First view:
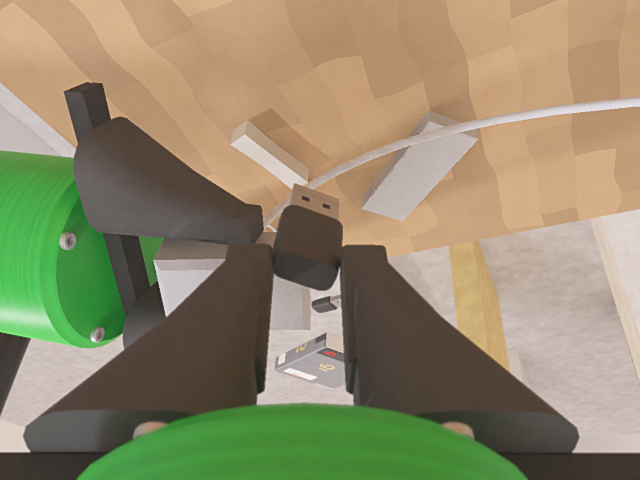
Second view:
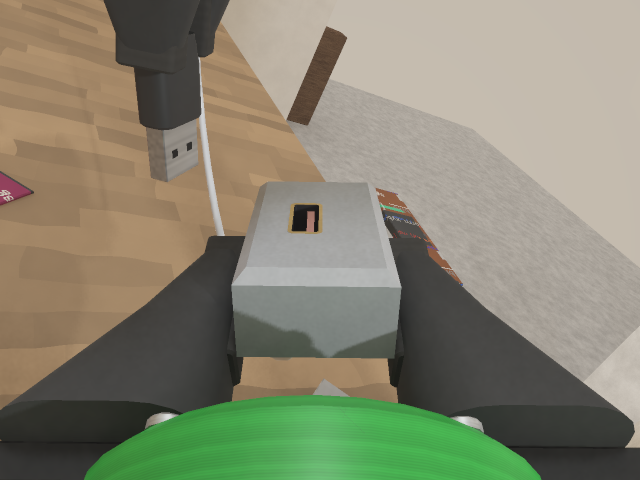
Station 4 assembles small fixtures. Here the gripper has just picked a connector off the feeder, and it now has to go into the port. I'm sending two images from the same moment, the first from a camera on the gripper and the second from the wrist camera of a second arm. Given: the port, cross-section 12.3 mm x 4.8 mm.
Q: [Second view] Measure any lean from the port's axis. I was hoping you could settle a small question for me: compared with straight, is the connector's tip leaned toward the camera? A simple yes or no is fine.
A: No
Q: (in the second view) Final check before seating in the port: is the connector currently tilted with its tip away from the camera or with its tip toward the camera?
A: It is tilted with its tip 4° away from the camera.
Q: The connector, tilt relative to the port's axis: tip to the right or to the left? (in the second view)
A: left
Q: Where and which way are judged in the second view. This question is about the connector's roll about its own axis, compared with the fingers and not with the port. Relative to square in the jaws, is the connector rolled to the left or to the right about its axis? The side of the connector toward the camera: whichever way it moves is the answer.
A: left
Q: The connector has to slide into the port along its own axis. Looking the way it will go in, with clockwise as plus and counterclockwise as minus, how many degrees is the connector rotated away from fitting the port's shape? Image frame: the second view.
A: +22°
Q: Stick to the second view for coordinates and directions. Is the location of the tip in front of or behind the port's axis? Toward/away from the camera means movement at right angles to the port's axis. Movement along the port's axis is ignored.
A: behind
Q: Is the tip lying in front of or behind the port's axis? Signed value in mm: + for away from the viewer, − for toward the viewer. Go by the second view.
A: 28.1
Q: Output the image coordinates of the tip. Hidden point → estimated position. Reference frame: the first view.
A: (314, 198)
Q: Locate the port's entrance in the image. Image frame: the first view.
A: (233, 295)
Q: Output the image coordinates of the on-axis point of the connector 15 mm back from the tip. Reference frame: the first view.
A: (310, 231)
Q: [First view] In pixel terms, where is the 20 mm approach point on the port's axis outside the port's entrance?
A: (222, 345)
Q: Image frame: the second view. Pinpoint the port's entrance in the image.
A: (305, 217)
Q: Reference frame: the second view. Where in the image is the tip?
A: (175, 171)
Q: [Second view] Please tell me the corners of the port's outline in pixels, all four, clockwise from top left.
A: (294, 204), (318, 204), (318, 232), (291, 231)
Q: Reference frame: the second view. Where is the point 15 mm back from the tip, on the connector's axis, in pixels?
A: (170, 106)
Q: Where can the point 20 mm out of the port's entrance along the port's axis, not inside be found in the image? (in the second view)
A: (306, 110)
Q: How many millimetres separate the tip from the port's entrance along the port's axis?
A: 0.5 mm
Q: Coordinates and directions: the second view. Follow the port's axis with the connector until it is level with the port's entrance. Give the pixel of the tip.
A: (175, 173)
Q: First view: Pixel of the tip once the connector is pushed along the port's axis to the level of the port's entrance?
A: (314, 197)
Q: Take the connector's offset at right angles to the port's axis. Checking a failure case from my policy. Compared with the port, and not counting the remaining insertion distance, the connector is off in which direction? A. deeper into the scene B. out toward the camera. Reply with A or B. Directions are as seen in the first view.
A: B
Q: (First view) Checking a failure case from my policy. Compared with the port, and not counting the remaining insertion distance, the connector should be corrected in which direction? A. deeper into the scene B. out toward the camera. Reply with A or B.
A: A
